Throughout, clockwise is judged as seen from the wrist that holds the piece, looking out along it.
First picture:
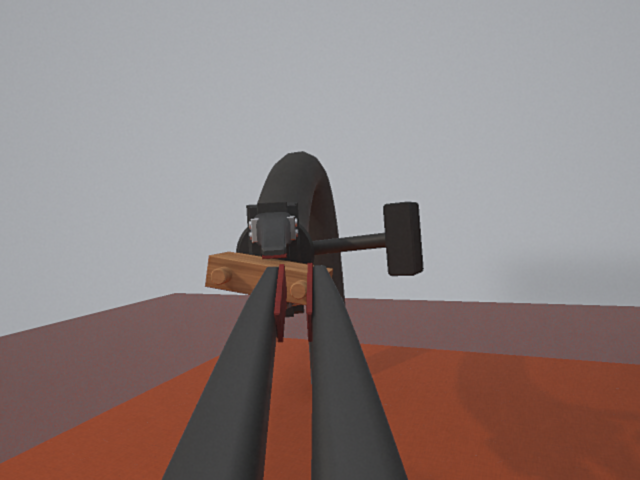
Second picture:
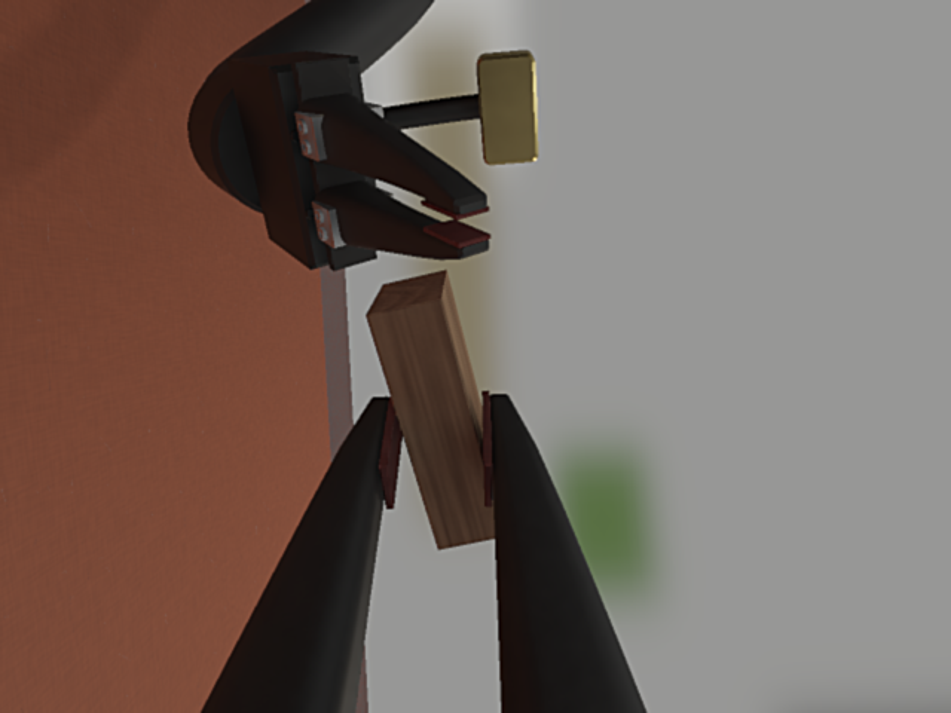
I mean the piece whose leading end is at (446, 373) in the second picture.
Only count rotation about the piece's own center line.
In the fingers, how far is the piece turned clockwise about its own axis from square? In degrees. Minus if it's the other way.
-12
